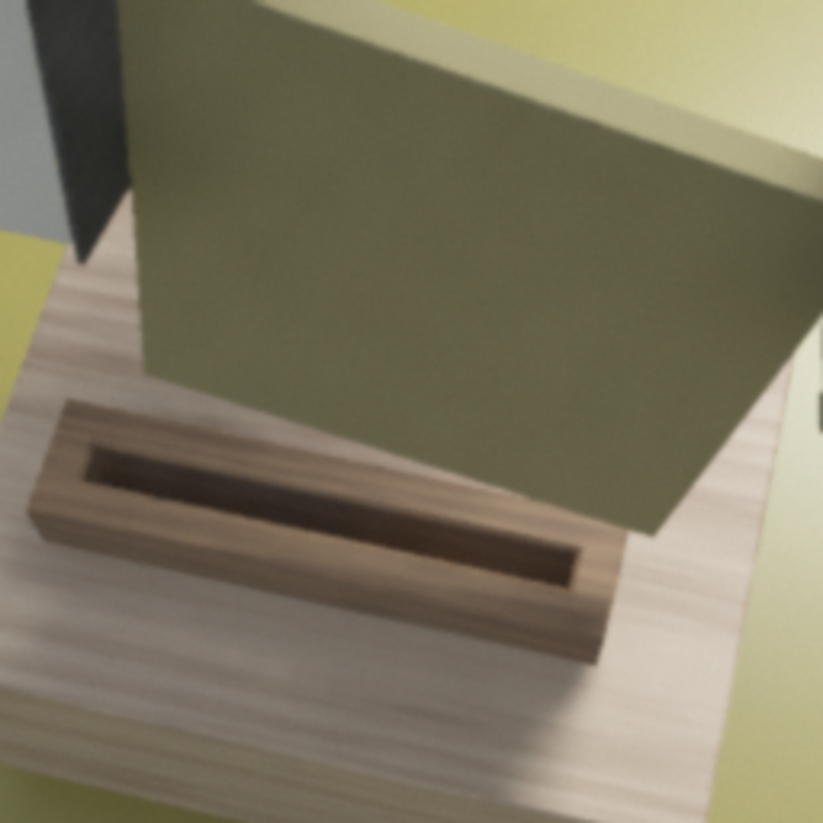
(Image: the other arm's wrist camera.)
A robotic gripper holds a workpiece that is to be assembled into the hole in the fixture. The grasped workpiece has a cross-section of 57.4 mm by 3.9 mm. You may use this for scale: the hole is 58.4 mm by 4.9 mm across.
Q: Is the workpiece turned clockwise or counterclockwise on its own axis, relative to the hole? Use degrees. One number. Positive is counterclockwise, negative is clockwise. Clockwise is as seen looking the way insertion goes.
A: -1
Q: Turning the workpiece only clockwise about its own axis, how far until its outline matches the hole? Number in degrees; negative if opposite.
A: -1
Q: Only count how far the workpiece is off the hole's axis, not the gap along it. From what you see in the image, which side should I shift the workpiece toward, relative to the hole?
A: The left
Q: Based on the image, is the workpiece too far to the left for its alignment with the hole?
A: No
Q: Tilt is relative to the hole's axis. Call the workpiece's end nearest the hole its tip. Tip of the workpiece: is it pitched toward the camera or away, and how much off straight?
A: Away, 3°
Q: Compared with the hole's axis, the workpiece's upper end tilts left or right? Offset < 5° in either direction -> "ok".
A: right
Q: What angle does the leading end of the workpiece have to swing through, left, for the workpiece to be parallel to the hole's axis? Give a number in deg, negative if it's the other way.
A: -9
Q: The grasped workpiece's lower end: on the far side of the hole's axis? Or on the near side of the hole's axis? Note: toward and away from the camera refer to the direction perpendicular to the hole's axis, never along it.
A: far side
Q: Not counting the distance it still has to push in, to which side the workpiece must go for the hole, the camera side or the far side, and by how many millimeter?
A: To the camera side, 1.0 mm.
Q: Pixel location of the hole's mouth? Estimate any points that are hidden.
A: [328, 514]
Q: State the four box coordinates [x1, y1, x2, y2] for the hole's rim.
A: [81, 443, 578, 587]
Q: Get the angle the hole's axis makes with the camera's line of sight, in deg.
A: 27
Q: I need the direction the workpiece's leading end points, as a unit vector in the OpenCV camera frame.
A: [-0.17, 0.25, 0.95]
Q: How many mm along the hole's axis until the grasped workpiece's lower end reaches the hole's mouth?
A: 12.9 mm
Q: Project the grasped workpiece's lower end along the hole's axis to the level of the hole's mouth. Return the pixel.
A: [409, 499]
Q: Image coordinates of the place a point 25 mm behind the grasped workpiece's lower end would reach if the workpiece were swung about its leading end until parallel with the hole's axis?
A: [402, 304]
